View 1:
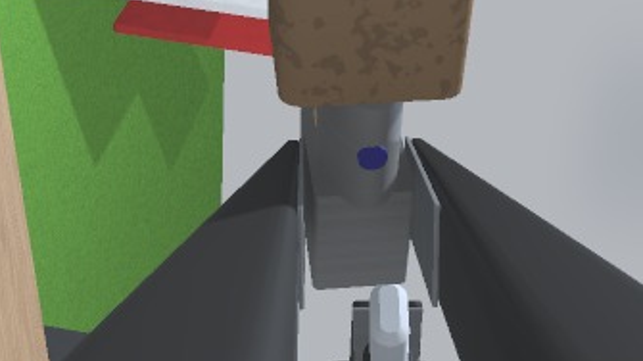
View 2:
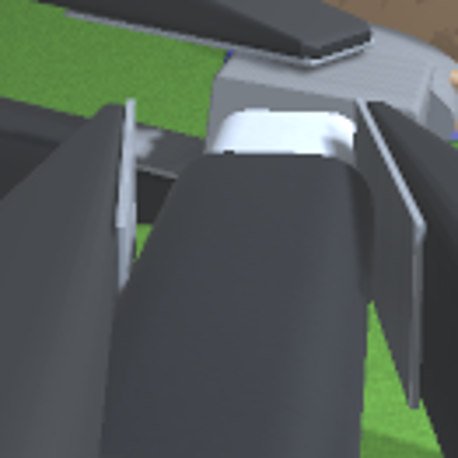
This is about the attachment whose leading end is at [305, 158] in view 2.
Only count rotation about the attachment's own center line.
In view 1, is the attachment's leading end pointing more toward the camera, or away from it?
Away

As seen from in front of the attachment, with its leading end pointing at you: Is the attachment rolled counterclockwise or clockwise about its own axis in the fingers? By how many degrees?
6° clockwise
